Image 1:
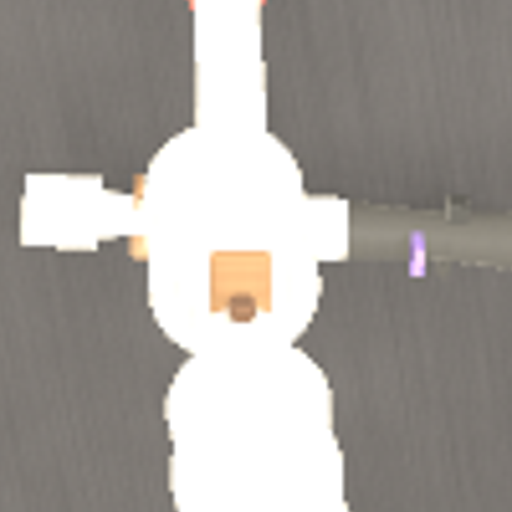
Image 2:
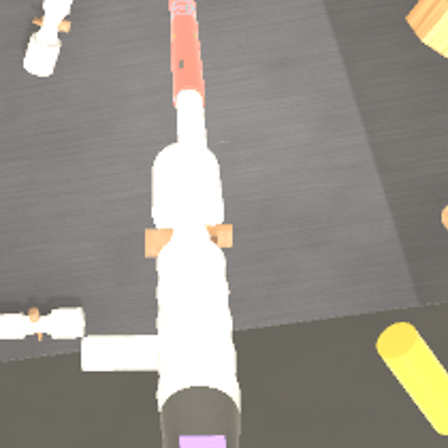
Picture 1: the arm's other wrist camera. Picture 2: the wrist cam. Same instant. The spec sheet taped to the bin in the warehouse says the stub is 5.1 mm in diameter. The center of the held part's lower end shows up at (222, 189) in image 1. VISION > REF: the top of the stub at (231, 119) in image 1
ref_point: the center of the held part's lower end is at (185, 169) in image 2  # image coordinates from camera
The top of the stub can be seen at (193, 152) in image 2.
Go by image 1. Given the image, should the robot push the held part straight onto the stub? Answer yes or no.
No. Swing the held part's rear end 2.5° to the left, pivoting on its leading end. Shift the held part 0.9 mm to the right and 1.4 mm toward the viewer. Then slide it straight on.
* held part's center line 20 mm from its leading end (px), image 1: (243, 364)
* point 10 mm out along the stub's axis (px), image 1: (235, 193)
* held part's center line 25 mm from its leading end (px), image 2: (191, 267)
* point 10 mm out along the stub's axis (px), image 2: (195, 183)
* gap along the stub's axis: 7.1 mm
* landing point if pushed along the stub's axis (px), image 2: (184, 148)
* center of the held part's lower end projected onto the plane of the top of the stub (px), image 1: (220, 137)
